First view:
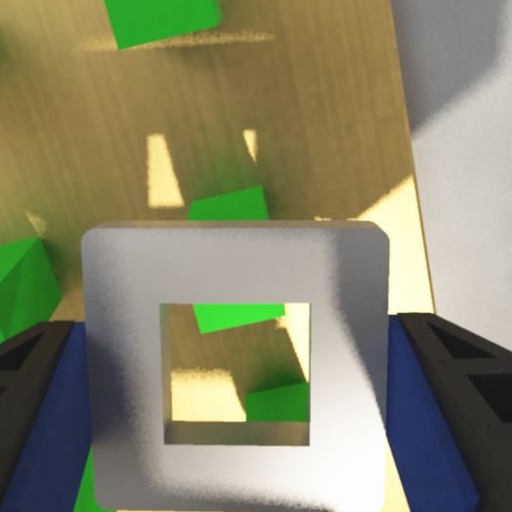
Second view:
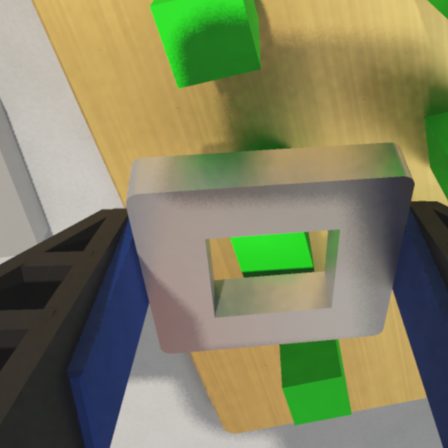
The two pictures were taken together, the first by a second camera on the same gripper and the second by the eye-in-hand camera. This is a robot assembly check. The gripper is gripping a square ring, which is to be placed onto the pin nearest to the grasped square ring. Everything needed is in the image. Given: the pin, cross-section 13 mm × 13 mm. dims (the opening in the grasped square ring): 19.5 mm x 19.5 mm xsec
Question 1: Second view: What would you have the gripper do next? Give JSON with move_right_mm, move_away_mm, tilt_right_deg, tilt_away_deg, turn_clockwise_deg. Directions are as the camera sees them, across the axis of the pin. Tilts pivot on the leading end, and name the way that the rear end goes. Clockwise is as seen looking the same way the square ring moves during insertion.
{"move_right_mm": 0.5, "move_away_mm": 8.4, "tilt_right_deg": -3, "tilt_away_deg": -11, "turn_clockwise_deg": -12}
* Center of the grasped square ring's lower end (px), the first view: (239, 356)
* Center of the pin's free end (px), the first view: (233, 286)
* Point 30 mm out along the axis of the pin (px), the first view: (229, 406)
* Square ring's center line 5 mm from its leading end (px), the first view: (236, 369)
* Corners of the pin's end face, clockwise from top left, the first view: (178, 255), (267, 235), (286, 315), (201, 333)
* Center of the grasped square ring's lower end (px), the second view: (269, 239)
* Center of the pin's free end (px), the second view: (273, 255)
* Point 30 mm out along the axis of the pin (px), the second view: (281, 402)
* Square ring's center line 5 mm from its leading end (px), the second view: (272, 263)
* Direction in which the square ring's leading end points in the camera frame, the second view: [-0.10, -0.63, 0.77]
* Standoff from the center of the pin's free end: 6 mm
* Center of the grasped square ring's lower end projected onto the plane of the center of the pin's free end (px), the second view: (268, 218)
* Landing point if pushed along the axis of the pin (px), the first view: (239, 337)

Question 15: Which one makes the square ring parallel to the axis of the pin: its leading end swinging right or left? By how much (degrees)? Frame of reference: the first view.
3° left

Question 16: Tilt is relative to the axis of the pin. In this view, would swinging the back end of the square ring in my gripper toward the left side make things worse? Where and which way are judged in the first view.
Yes

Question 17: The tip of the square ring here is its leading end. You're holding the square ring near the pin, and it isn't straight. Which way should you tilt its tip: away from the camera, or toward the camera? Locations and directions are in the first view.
toward

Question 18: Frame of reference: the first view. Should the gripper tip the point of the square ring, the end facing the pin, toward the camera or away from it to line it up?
Toward the camera
